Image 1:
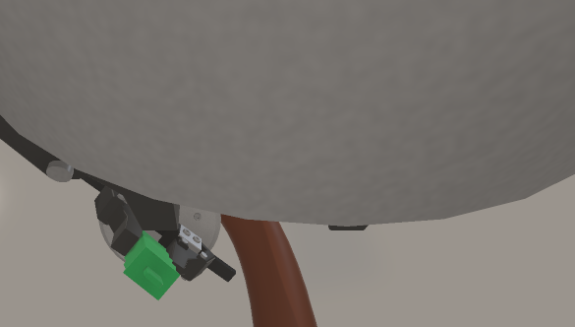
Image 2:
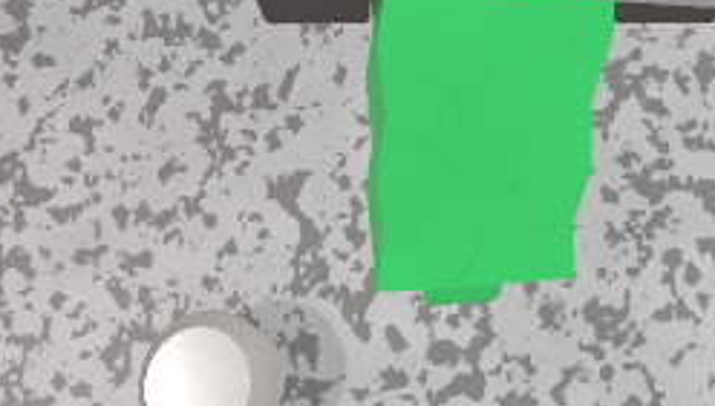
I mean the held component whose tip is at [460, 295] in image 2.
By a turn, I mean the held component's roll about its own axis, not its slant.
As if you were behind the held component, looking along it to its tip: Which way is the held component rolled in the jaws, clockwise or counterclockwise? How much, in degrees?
counterclockwise, 5°
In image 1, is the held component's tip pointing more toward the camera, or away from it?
toward
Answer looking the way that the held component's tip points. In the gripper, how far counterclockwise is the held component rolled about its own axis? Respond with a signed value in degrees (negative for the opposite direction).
5
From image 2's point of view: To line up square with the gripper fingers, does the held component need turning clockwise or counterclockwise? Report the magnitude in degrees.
clockwise, 5°
